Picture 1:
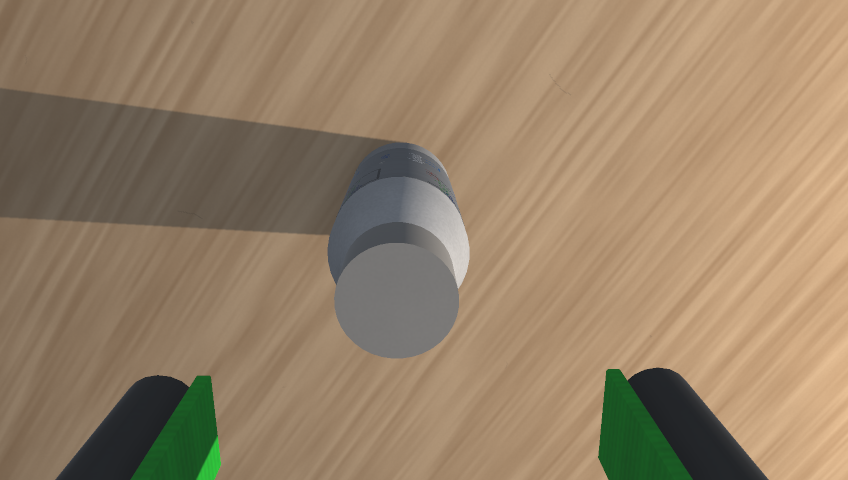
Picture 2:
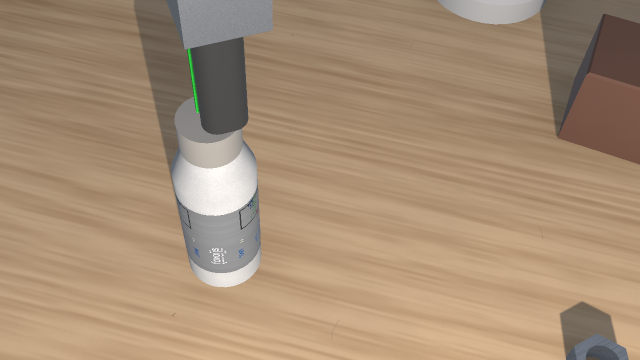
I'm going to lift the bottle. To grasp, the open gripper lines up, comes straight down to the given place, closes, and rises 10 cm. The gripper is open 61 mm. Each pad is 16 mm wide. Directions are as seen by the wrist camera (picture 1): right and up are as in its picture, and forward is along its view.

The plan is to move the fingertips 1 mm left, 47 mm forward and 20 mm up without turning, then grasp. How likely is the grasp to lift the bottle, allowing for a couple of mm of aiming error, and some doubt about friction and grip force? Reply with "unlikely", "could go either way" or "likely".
likely

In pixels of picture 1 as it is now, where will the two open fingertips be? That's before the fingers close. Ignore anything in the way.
(279, 277) and (539, 274)

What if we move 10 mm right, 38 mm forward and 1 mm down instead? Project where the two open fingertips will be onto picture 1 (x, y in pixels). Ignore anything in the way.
(320, 374) and (598, 370)

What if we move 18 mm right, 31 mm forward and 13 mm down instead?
(351, 440) and (643, 435)

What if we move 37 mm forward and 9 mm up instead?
(272, 331) and (552, 327)

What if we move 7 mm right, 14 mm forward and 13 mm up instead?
(281, 324) and (618, 320)

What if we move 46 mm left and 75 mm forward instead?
(141, 342) and (362, 339)

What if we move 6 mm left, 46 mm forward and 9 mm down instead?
(258, 401) and (521, 397)
